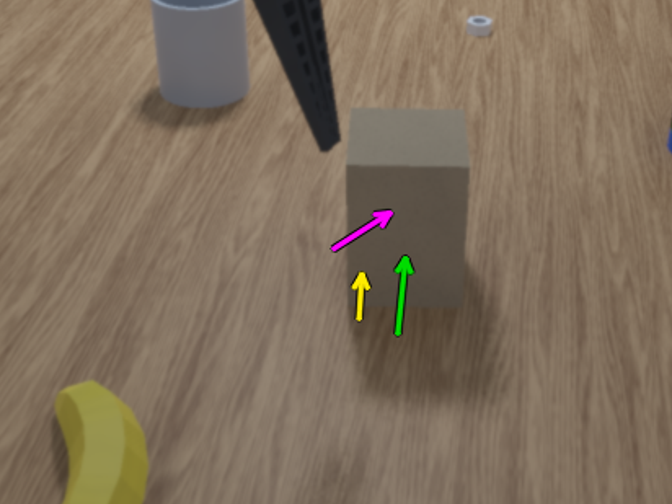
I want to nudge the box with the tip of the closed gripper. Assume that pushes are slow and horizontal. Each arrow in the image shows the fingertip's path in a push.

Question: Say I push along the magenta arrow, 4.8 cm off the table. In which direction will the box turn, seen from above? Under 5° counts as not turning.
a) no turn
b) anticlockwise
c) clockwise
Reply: c
